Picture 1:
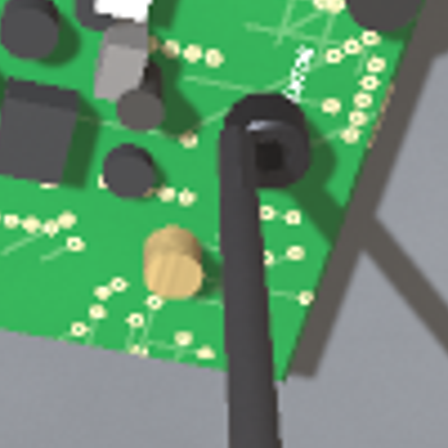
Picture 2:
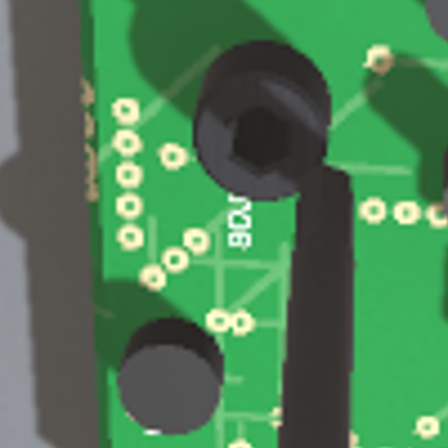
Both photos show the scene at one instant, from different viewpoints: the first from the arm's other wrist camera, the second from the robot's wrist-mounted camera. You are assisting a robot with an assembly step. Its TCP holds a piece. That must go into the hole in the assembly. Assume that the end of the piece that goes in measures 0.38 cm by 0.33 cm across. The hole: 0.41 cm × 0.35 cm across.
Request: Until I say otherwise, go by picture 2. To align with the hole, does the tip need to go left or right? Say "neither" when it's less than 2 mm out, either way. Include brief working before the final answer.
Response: Tip at [326, 188], hole at [259, 140]
Gap along the axis ≈ 1.3 mm
Pushed straight in, it lands at [327, 180]
Its miss has a component of 72.5 px right
Scale that way ≈ 16.26 px/mm
Offset = 72.5 / 16.26 = 4.5 mm
Answer: left
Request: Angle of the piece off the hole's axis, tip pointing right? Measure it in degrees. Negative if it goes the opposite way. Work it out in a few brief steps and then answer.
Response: Tip at [326, 188]
30 mm back along its center line: [314, 437]
If it were straight, that would be at [299, 437]
The difference has a component of 15.4 px right
At about 19.45 px/mm, that's 15.4 / 19.45 = 0.8 mm
Its rear end leans asin(0.8 / 30) = 2° that way, so its tip points left
Answer: -2
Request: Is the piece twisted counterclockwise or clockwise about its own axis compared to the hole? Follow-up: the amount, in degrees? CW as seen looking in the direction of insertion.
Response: counterclockwise, 7°
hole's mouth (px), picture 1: [269, 158]
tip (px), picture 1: [235, 139]
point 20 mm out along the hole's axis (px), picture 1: [290, 300]
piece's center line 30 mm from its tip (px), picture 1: [250, 367]
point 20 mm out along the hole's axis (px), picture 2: [234, 290]
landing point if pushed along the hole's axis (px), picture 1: [234, 131]
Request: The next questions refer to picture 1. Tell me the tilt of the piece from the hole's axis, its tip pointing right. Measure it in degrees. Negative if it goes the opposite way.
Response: 1
